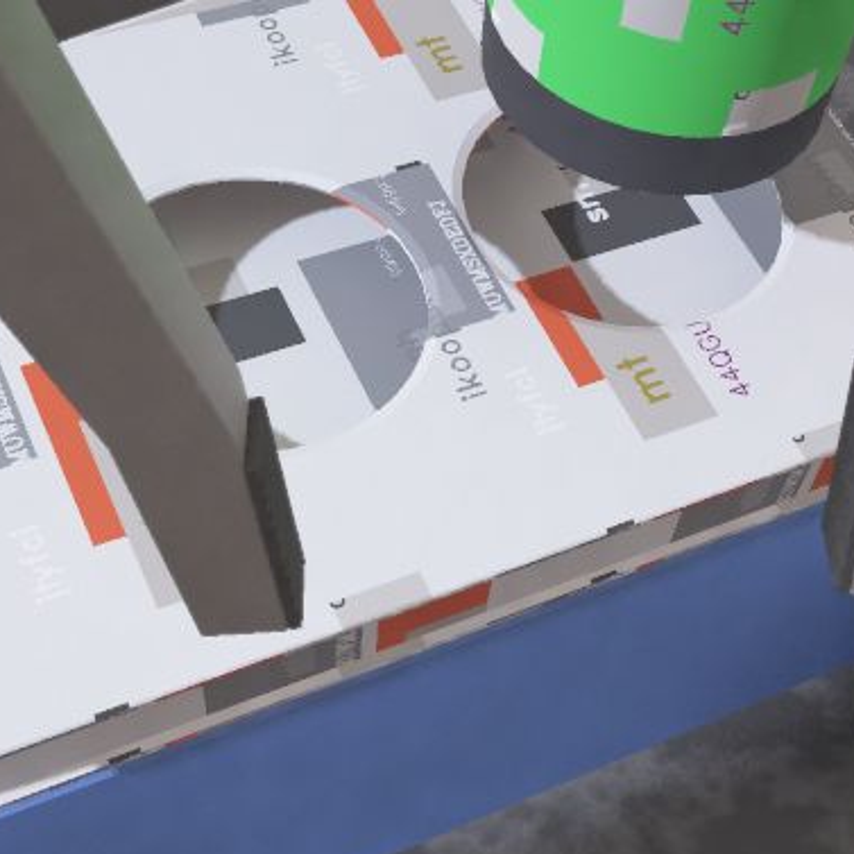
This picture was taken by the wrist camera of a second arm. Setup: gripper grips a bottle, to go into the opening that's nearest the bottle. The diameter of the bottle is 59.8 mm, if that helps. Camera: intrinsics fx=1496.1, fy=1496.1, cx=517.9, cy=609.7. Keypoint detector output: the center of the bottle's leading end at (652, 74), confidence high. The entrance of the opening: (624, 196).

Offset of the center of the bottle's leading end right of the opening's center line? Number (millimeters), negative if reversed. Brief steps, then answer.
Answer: Leading end at (652, 74), opening at (624, 196)
Gap along the axis ≈ 28.1 mm
Pushed straight in, it lands at (624, 193)
Its miss has a component of 1.3 px left
Scale that way ≈ 5.33 px/mm
Offset = 1.3 / 5.33 = 0.2 mm
Answer: -0.2
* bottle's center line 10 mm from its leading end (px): (664, 26)
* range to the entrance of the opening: 29.2 cm
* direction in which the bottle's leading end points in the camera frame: [-0.11, 0.48, 0.87]
